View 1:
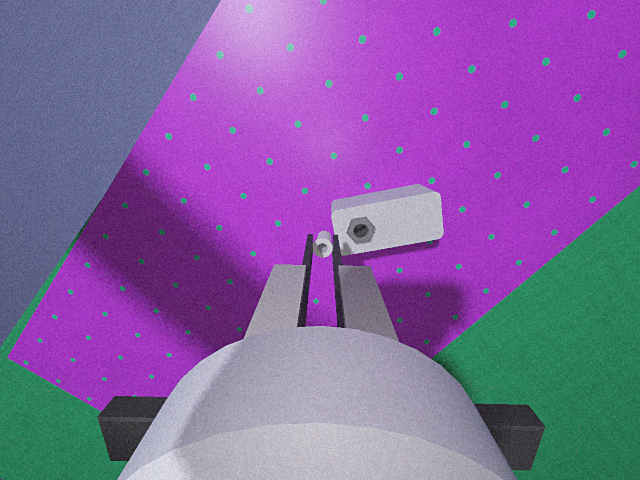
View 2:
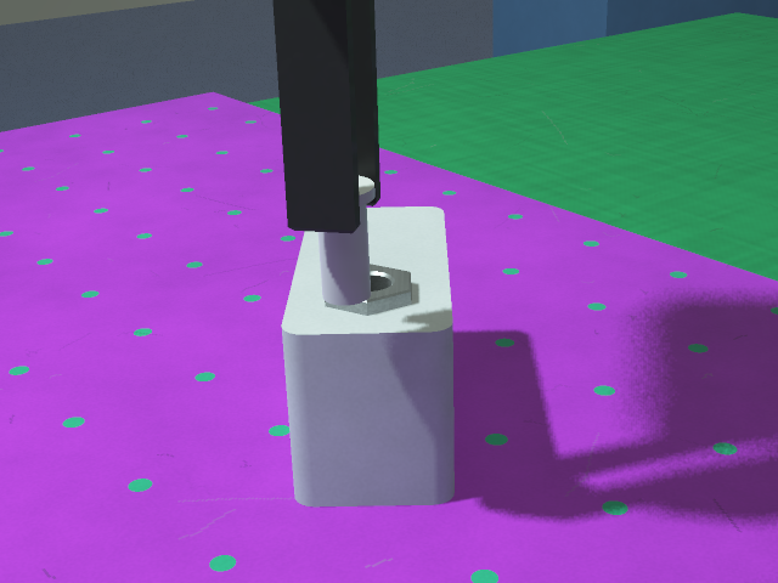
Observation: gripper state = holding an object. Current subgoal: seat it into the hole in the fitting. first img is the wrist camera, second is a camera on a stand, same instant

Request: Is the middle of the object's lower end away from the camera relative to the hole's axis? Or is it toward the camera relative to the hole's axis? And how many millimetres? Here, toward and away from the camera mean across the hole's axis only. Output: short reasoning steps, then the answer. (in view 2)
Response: View 2: leading end at (346, 294), hole at (368, 281)
View 1: leading end at (324, 237), hole at (361, 231)
Let g be the gap along the axis, d the offset away from view 2's camera, and s the offset to the right in view 2
s ≈ -4.3 mm
In view 2 it looks -2.3 mm out along the axis: 0.92 g + 0.39 d = -2.3
In view 1 it looks -23.9 mm across the axis (right is positive): 0.99 d - 0.11 s = -23.9
Solving: g = 7.9 mm, d = -24.6 mm
=> 24.6 mm toward

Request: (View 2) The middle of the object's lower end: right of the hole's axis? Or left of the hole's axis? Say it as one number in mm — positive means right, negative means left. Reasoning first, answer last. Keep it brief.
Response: Leading end at (346, 294), hole at (368, 281)
Gap along the axis ≈ 7.8 mm
Pushed straight in, it lands at (348, 333)
Its miss has a component of 21.9 px left
Scale that way ≈ 5.13 px/mm
Offset = 21.9 / 5.13 = 4.3 mm
=> -4.3

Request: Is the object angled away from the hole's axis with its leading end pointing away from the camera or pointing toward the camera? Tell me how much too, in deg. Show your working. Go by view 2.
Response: If it were straight, the object would be seen about 67° from end-on
It's seen about 65° from end-on
Its rear end leans 67 - 65 = 2° toward the camera, so its leading end points away from the camera
=> 2° away

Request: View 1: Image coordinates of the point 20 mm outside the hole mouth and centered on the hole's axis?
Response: (364, 240)

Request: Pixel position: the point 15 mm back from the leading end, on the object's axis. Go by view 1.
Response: (323, 244)

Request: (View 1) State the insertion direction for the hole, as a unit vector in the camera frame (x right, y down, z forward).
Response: [0.03, -0.31, 0.95]

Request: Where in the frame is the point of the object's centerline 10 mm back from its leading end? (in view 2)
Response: (343, 244)

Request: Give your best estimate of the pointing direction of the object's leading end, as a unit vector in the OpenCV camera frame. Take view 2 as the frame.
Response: [0.04, 0.90, 0.43]

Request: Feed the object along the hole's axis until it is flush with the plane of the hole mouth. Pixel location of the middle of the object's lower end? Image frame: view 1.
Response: (324, 233)
